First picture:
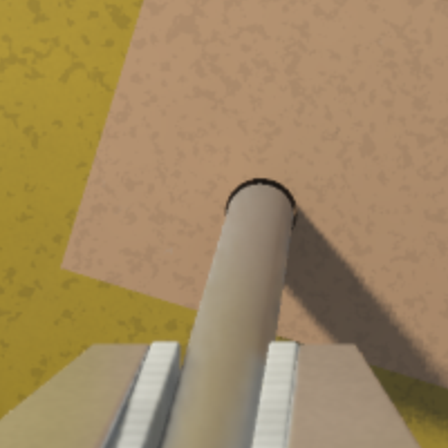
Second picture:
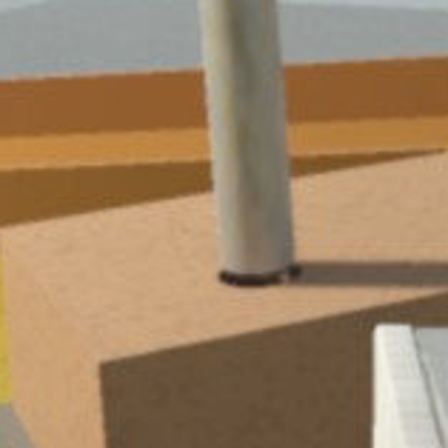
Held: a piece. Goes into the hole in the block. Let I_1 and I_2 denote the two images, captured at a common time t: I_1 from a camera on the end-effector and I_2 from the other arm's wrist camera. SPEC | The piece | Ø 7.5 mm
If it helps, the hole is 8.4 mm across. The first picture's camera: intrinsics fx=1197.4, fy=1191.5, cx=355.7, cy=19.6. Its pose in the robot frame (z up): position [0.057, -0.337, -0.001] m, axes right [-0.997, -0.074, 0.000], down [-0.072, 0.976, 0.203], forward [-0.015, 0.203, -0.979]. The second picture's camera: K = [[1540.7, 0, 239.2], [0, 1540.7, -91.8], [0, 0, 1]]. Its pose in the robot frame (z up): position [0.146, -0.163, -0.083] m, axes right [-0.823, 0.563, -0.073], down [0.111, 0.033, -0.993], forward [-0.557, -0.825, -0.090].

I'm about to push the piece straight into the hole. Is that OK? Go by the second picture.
Yes. It's lined up and straight, so guide it straight in.
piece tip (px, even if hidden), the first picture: x=261, y=212
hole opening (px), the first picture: x=261, y=212
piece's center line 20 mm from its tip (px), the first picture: x=245, y=284
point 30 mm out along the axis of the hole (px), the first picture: x=235, y=330
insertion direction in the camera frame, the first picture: [0.00, -0.20, 0.98]
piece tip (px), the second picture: x=258, y=270
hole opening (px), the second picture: x=259, y=273
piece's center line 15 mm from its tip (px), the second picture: x=247, y=120
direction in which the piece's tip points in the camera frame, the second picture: [0.07, 0.99, 0.09]
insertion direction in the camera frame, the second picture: [0.07, 0.99, 0.09]
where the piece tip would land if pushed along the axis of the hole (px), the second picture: x=258, y=273
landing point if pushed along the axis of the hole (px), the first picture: x=261, y=211
